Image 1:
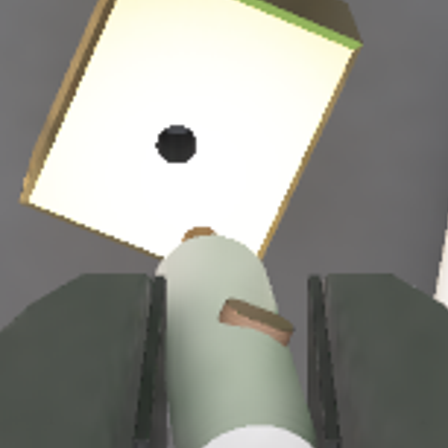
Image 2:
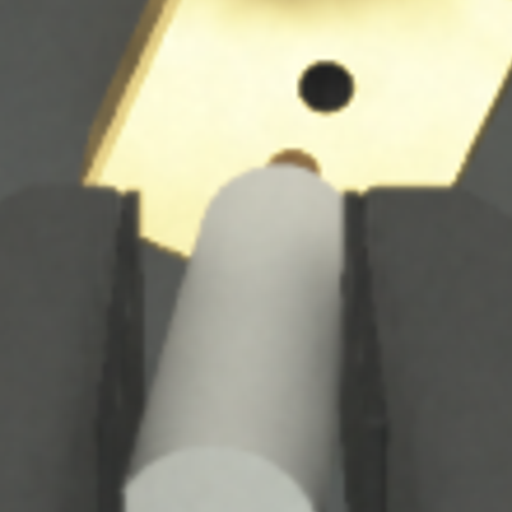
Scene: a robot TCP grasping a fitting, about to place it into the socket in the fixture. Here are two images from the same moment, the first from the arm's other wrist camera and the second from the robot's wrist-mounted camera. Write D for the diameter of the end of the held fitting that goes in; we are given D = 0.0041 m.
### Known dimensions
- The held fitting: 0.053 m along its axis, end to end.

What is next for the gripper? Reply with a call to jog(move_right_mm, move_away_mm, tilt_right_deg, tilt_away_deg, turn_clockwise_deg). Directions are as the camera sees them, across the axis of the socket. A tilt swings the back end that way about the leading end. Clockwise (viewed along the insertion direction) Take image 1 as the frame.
jog(-2.5, -2.3, -4, 0, 0)

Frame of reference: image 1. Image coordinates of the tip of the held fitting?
(200, 244)

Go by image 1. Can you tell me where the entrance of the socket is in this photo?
(176, 144)

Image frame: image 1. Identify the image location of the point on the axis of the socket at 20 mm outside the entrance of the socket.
(175, 201)

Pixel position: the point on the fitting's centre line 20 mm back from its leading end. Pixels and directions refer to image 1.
(217, 320)

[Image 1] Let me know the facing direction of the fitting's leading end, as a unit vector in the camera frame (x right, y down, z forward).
[-0.09, -0.24, 0.97]

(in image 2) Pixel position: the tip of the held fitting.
(292, 174)

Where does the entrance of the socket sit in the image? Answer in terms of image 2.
(326, 87)

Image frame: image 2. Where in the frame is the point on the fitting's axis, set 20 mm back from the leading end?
(269, 286)

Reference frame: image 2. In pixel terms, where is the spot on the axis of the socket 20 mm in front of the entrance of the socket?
(327, 175)

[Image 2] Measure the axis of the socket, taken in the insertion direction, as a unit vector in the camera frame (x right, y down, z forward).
[0.02, -0.25, 0.97]

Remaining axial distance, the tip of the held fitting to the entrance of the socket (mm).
26.4 mm

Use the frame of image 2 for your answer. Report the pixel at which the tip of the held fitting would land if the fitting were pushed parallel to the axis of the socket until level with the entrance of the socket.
(295, 58)

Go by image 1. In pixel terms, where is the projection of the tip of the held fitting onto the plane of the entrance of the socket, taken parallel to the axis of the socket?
(199, 164)

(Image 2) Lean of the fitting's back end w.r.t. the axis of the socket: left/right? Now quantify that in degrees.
left, 4°
